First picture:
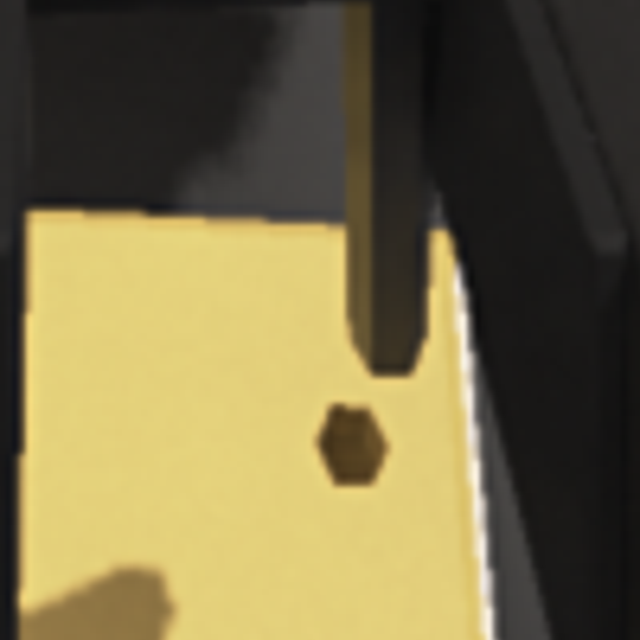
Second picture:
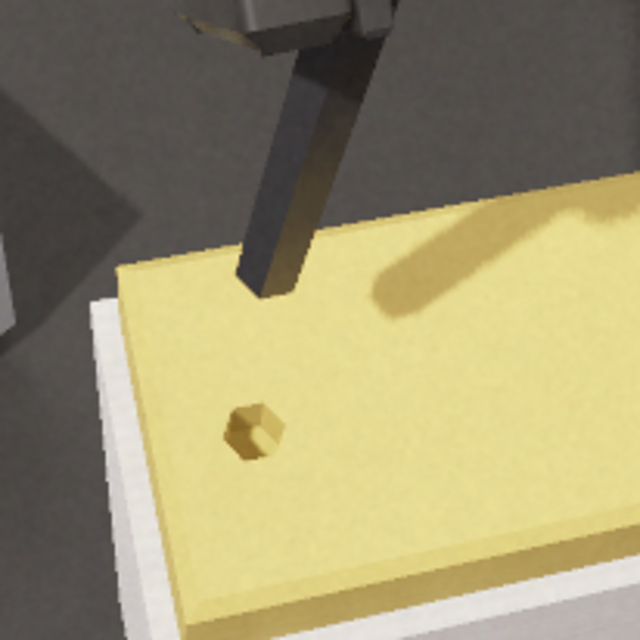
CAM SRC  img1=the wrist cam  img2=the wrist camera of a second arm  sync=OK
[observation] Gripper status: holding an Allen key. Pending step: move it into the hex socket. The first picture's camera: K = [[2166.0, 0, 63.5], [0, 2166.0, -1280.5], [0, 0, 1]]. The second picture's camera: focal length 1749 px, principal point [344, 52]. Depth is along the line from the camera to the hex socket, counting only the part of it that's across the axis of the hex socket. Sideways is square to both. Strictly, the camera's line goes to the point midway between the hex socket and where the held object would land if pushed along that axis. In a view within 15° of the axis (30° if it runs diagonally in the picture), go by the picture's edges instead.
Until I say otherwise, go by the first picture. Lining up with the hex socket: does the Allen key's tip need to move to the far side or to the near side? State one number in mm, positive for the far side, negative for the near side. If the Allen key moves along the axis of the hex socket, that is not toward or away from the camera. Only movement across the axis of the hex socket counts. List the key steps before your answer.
The first picture: leading end at [387, 337], hex socket at [351, 445]
The second picture: leading end at [267, 270], hex socket at [254, 431]
Let g be the gap along the axis, d the offset away from the first picture's camera, and s the offset to the right in the first picture
s ≈ 0.7 mm
In the first picture it looks 5.6 mm out along the axis: 0.29 g + 0.96 d - 0.01 s = 5.6
In the second picture it looks 10.6 mm out along the axis: 0.33 g - 0.94 d - 0.03 s = 10.6
Solving: g = 26.2 mm, d = -2.1 mm
So: 2.1
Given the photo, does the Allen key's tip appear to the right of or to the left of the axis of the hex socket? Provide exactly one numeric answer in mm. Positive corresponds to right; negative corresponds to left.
0.7
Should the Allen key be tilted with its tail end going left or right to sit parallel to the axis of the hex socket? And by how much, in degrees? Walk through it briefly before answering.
Leading end at [387, 337]
30 mm back along its center line: [390, 118]
If it were straight, that would be at [438, 120]
The difference has a component of 48.0 px left
At about 20.58 px/mm, that's 48.0 / 20.58 = 2.3 mm
Its tail end leans asin(2.3 / 30) = 4° that way, so its leading end points right
So: 4° right
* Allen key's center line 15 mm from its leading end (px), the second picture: [302, 164]
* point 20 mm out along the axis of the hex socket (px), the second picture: [268, 336]
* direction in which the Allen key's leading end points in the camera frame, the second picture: [-0.17, 0.53, 0.83]
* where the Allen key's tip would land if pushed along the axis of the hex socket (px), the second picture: [248, 406]
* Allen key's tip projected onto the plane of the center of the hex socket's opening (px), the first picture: [353, 484]
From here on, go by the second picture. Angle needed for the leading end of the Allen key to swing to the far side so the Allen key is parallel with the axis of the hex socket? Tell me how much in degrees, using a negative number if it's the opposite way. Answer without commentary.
2
